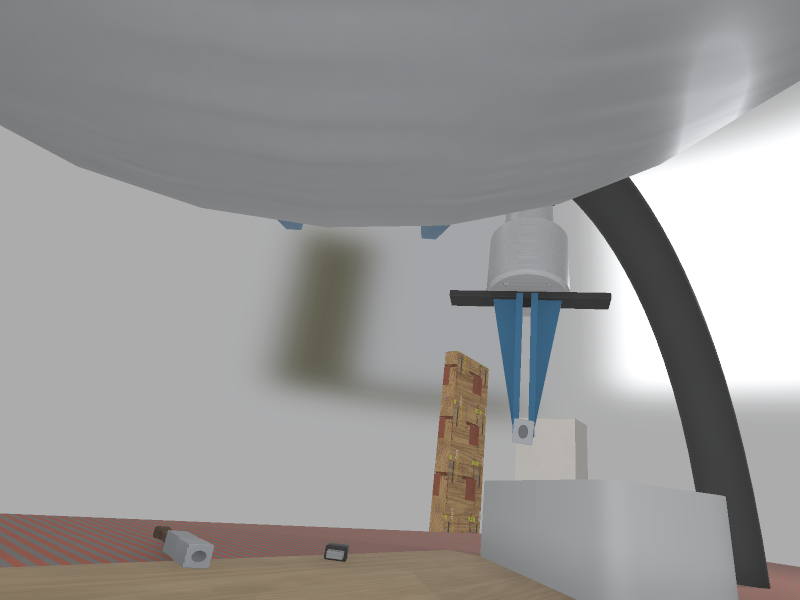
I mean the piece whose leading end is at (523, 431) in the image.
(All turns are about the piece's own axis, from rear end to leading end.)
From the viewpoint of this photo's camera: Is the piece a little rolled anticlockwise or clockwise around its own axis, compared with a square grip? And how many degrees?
4° clockwise
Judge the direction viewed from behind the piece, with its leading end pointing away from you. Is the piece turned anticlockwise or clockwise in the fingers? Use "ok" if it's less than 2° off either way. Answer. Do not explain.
anticlockwise
